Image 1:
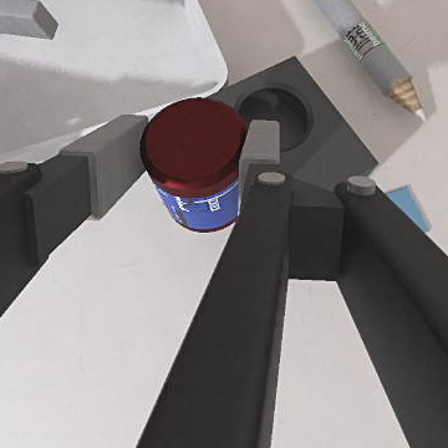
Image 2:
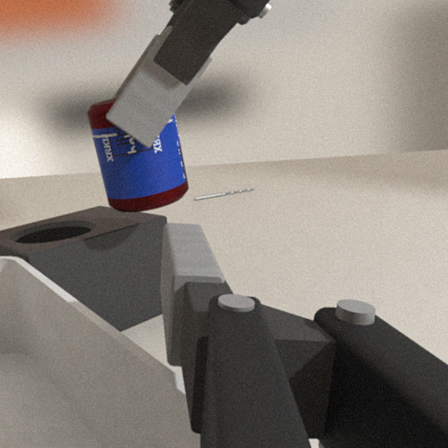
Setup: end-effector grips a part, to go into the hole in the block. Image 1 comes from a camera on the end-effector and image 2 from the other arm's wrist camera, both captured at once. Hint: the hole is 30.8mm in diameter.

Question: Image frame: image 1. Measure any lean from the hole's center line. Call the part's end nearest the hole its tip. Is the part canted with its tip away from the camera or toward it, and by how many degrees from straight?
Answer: Tip toward the camera, 6°
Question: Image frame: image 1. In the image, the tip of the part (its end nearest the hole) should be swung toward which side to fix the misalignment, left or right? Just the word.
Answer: left
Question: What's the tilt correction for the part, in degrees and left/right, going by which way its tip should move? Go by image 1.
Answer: 4° left
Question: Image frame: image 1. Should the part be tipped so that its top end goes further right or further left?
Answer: right
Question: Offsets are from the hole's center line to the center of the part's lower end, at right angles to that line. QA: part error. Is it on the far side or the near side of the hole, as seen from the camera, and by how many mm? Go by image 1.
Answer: Near side, 38.4 mm
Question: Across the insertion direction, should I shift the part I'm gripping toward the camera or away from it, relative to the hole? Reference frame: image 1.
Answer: I should shift it away from the camera.
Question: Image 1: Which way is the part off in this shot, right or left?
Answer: It's off to the left.
